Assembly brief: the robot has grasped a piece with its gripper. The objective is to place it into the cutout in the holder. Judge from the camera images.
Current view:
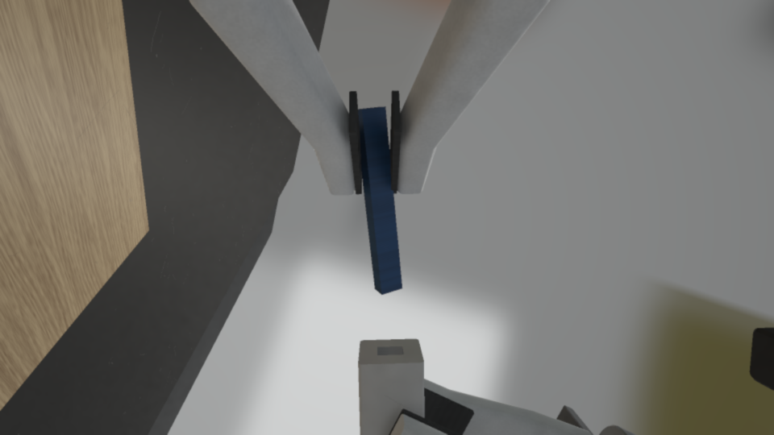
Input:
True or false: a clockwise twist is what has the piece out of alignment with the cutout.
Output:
False
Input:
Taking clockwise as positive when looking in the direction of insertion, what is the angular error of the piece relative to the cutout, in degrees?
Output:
-25°
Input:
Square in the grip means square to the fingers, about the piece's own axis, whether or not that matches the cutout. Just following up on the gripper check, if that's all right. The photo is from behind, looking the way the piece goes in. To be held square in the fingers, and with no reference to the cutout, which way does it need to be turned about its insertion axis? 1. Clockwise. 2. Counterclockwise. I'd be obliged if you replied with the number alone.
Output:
1
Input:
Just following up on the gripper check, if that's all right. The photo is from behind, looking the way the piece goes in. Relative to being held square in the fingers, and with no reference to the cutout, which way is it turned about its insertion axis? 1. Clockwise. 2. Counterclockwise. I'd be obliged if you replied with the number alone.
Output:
2
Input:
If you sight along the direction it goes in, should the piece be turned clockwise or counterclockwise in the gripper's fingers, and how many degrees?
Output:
Clockwise, 25 degrees
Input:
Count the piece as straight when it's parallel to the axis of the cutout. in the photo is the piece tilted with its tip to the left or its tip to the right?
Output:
right
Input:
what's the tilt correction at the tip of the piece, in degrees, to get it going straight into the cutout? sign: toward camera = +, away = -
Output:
+10°
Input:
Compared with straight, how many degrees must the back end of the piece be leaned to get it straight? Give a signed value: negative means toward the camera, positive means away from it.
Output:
+10°
